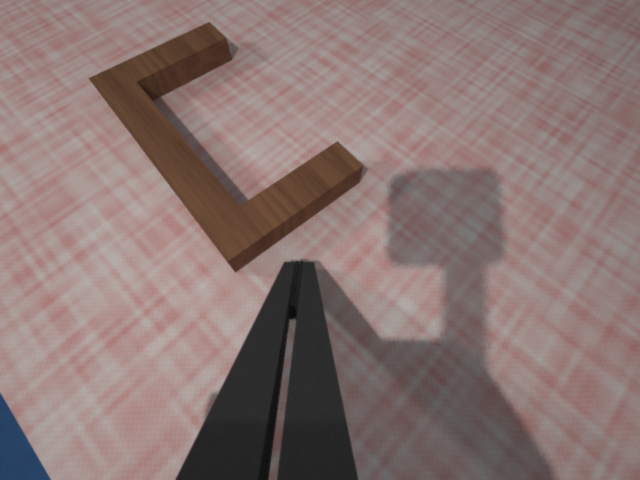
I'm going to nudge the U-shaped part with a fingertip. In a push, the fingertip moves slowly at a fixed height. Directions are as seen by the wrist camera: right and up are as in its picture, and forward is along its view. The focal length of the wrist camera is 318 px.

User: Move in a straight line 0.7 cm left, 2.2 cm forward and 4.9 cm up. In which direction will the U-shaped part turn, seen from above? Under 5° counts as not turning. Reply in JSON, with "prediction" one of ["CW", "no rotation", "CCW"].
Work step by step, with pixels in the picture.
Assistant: The push goes from [299, 267] to [288, 177].
In the picture, it goes mostly up.
The center of mass is at [201, 139]. Projected to the push's height, it's at [204, 144].
The push's line passes right of the center of mass.
Pushing up, right of the center of mass, turns it counterclockwise.
Answer: {"prediction": "CCW"}
